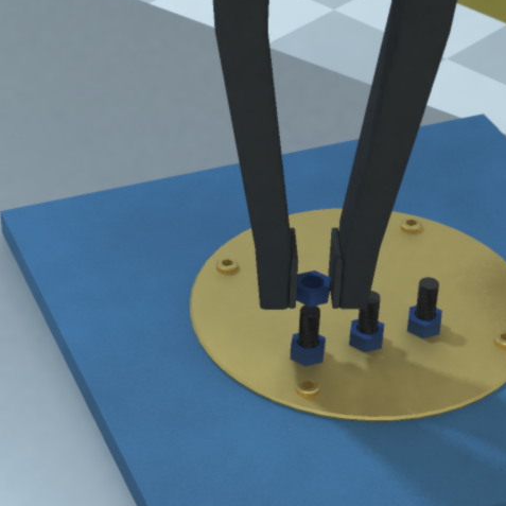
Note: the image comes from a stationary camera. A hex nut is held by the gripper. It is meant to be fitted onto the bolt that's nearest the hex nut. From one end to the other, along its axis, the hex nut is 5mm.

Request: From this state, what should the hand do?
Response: It's lined up and straight, so guide it straight on.
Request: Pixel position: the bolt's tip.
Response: (310, 309)
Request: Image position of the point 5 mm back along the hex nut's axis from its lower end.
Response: (312, 282)
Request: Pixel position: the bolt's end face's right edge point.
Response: (320, 310)
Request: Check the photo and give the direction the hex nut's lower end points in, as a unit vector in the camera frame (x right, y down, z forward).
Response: [0.00, 0.76, 0.65]
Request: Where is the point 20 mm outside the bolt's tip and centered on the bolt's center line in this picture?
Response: (314, 252)
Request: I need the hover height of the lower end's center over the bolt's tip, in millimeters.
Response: 5 mm
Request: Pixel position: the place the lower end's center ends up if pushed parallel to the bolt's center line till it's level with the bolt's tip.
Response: (310, 309)
